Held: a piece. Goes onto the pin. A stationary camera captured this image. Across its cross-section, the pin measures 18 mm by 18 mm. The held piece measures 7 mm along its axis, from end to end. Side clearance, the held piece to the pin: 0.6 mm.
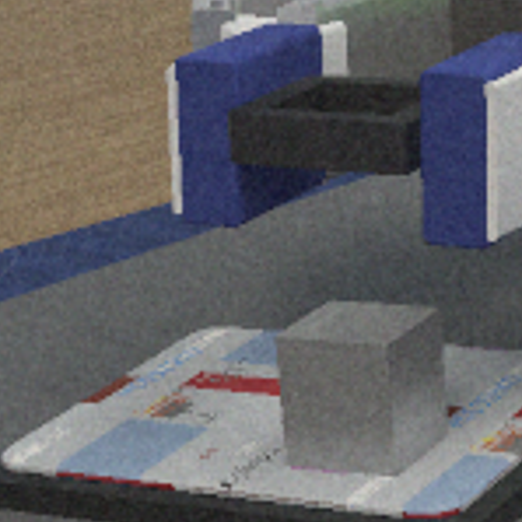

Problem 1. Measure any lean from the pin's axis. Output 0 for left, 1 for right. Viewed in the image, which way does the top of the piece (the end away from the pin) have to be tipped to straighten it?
0
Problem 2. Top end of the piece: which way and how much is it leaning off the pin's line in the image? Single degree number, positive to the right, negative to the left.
3°
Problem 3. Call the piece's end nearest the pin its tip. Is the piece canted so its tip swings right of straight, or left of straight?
Left
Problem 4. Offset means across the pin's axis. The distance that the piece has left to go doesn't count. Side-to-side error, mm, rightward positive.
1.9 mm
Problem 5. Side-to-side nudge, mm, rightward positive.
-1.9 mm
